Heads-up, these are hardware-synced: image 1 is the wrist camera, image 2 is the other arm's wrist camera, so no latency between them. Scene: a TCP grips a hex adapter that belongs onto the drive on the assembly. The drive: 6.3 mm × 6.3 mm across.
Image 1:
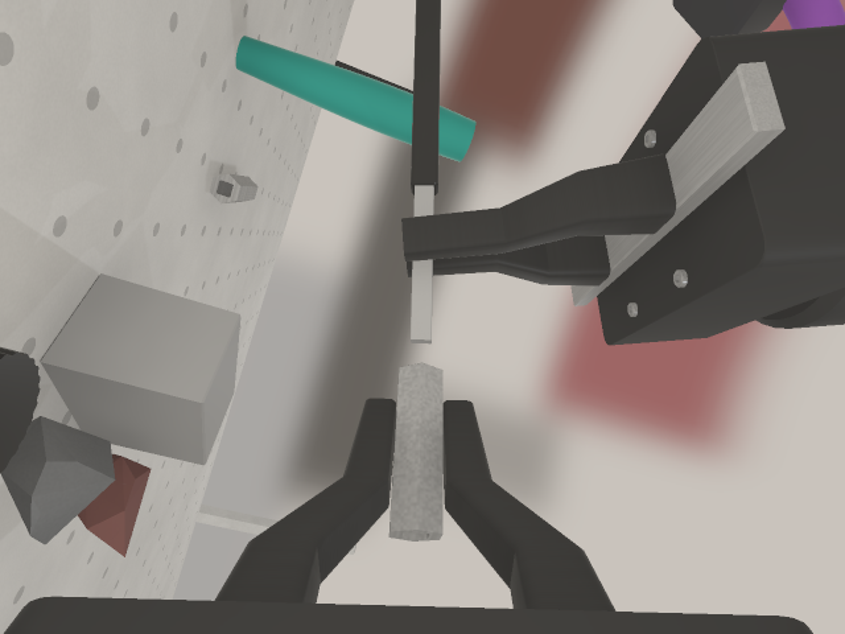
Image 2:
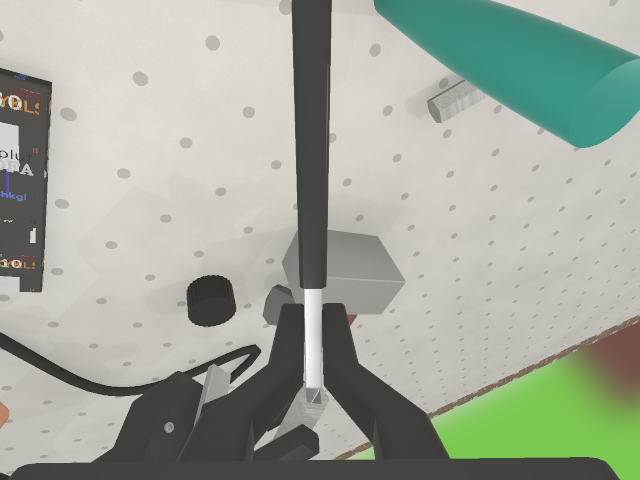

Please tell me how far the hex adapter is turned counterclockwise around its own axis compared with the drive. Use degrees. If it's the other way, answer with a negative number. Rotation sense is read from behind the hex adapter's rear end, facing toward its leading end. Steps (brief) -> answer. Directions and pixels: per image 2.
Across its leading end, its midline runs from [298, 394] to [328, 398]
Matched to the drive, that would run from [298, 392] to [328, 399]
So it's rolled about 6° clockwise
So: -6

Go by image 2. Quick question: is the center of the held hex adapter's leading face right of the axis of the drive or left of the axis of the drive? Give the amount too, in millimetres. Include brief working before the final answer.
Leading end at [313, 396], drive at [313, 380]
Gap along the axis ≈ 9.9 mm
Pushed straight on, it lands at [313, 380]
Its miss has a component of 0.0 px right
Scale that way ≈ 2.43 px/mm
Offset = 0.0 / 2.43 = 0.0 mm
So: 0.0 mm

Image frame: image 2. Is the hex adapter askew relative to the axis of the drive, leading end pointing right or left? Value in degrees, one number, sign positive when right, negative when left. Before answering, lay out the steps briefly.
Leading end at [313, 396]
20 mm back along its center line: [298, 423]
If it were straight, that would be at [313, 424]
The difference has a component of 15.6 px left
At about 2.22 px/mm, that's 15.6 / 2.22 = 7.0 mm
Its rear end leans asin(7.0 / 20) = 20° that way, so its leading end points right
So: +20

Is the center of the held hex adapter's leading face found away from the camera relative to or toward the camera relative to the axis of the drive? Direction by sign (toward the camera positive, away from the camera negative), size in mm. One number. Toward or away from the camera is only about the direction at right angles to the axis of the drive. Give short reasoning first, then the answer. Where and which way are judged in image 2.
Image 2: leading end at [313, 396], drive at [313, 380]
Image 1: leading end at [420, 374], drive at [421, 341]
Let g be the gap along the axis, d the offset away from image 2's camera, and s the offset to the right in image 2
s ≈ 0.0 mm
In image 2 it looks 6.1 mm out along the axis: 0.62 g - 0.79 d = 6.1
In image 1 it looks 9.7 mm out along the axis: 0.98 g + 0.01 d + 0.19 s = 9.7
Solving: g = 9.9 mm, d = 0.0 mm
So: 0.0
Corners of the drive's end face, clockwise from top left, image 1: [410, 339], [431, 339], [431, 343], [411, 343]
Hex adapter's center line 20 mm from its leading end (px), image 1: [418, 438]
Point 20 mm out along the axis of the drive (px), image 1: [419, 408]
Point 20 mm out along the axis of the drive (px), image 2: [313, 410]
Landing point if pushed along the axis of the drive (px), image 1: [421, 341]
